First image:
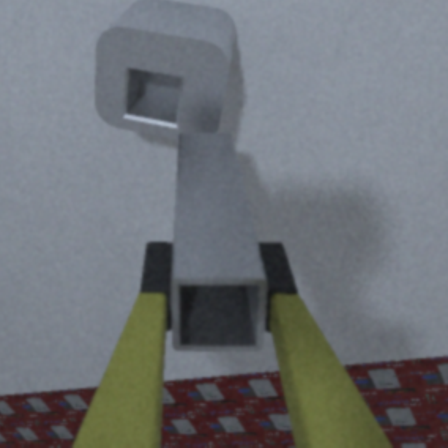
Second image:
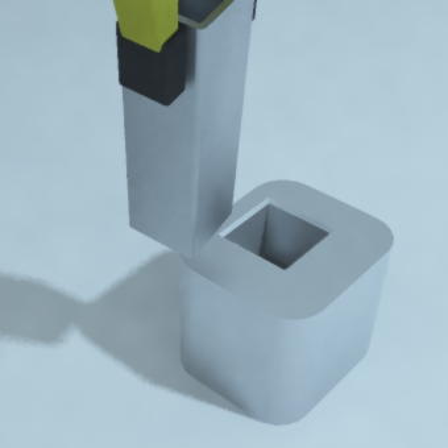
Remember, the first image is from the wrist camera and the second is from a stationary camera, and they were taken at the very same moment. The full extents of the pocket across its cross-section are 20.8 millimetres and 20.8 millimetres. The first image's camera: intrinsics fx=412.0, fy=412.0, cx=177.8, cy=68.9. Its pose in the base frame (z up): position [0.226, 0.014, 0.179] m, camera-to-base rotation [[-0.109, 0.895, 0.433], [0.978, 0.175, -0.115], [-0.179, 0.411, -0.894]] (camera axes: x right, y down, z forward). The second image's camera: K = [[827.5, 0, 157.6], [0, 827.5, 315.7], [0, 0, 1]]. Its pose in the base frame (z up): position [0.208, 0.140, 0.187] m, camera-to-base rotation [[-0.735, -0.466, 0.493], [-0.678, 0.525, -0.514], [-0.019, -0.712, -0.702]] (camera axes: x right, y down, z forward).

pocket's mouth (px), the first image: [152, 98]
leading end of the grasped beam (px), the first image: [205, 157]
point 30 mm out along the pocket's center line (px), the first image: [130, 141]
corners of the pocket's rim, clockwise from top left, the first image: [128, 69], [181, 79], [175, 125], [125, 115]
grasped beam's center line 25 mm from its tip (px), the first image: [208, 197]
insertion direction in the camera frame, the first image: [0.18, -0.41, 0.89]
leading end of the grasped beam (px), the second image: [180, 217]
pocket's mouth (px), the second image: [276, 231]
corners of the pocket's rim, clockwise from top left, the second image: [223, 234], [269, 199], [329, 229], [284, 266]
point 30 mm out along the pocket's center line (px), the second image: [286, 138]
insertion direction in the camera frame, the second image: [0.02, 0.71, 0.70]
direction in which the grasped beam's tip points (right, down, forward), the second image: [0.01, 0.55, 0.83]
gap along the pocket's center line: 12 mm
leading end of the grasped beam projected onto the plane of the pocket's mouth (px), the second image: [180, 253]
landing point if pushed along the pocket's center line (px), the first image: [208, 139]
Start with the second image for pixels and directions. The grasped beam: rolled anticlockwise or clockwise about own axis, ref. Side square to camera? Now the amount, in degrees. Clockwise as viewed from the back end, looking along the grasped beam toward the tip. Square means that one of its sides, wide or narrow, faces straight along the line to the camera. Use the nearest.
clockwise, 33°
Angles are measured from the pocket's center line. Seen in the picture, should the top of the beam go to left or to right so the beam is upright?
left
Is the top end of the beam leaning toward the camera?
Yes
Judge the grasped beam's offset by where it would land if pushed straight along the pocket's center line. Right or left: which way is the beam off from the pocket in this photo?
It's off to the left.
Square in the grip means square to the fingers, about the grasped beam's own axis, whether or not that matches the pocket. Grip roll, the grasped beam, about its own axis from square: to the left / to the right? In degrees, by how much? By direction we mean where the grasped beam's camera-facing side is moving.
0°
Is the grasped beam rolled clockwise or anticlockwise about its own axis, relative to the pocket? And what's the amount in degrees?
anticlockwise, 8°
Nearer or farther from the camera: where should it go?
farther
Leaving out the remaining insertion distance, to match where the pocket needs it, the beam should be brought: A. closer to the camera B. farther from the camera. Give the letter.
B
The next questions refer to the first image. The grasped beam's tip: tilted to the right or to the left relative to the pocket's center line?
left
